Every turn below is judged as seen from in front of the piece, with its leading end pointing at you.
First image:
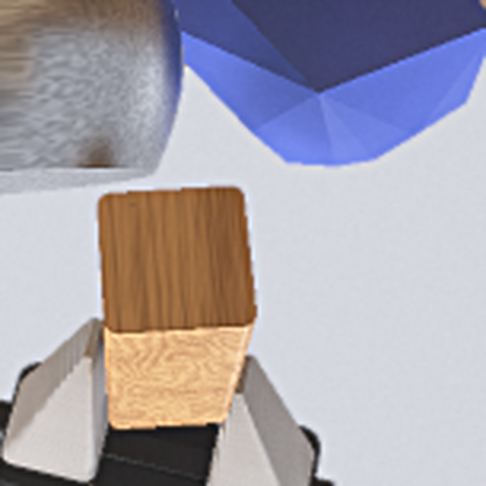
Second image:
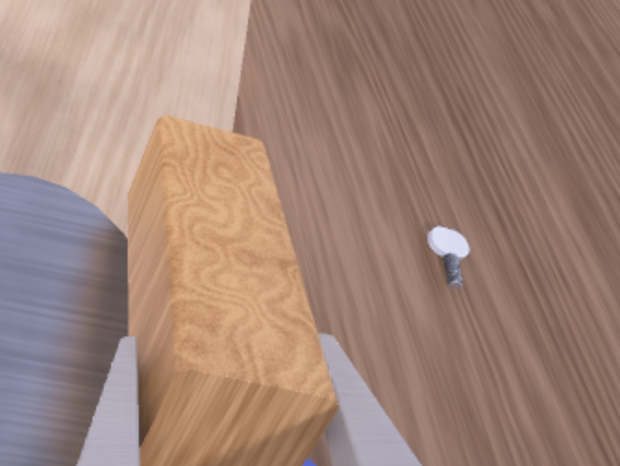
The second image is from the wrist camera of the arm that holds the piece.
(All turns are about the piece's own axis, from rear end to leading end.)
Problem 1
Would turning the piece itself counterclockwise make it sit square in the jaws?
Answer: No
